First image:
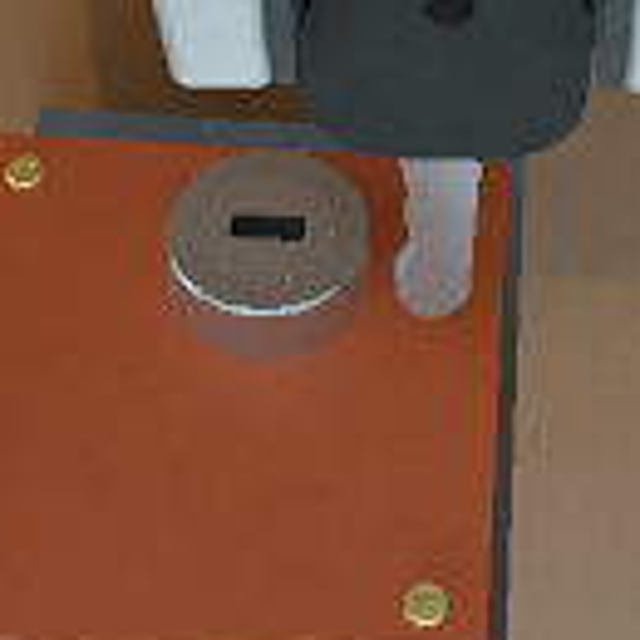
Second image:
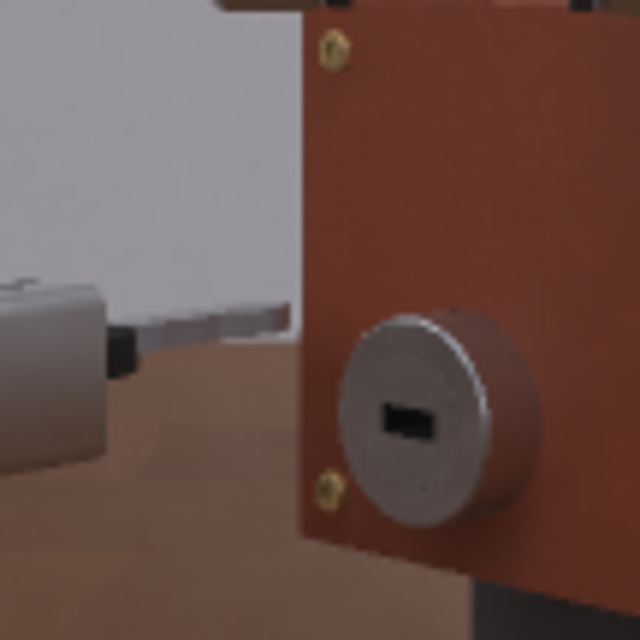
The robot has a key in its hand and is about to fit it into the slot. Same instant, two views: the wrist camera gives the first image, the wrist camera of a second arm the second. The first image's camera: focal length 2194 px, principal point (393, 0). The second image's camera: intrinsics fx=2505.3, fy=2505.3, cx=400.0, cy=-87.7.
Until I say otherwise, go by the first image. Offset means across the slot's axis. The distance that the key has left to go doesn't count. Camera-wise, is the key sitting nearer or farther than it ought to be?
nearer
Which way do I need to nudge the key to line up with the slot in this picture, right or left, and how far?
Left, 15.4 mm
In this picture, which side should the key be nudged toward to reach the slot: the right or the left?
It should be nudged toward the left.
